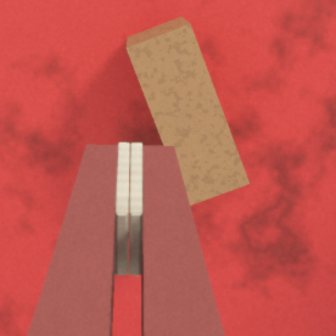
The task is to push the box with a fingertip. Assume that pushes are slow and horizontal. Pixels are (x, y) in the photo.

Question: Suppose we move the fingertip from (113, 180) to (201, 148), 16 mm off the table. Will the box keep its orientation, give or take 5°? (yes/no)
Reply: no
